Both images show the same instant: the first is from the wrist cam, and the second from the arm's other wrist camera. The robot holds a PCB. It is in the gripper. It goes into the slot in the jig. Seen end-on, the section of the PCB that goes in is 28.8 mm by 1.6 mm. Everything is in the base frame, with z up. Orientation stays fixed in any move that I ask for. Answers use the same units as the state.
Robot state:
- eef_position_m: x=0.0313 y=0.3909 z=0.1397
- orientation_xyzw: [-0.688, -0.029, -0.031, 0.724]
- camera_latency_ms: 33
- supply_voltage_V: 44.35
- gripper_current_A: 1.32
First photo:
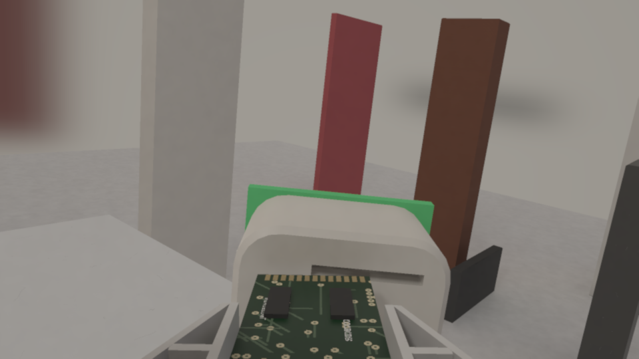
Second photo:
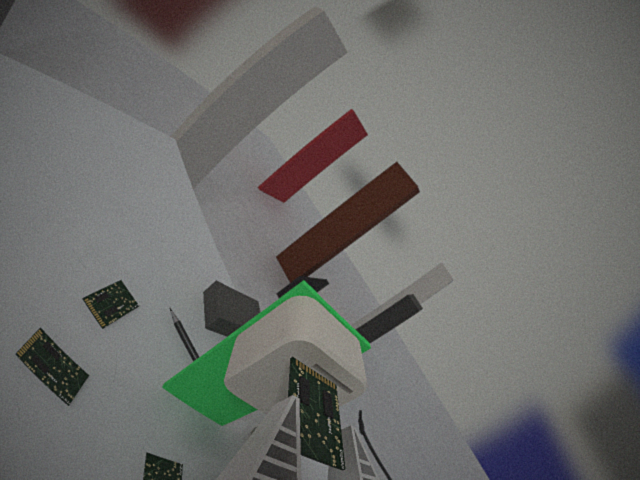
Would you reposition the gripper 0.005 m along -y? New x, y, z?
x=0.0313 y=0.3859 z=0.1397
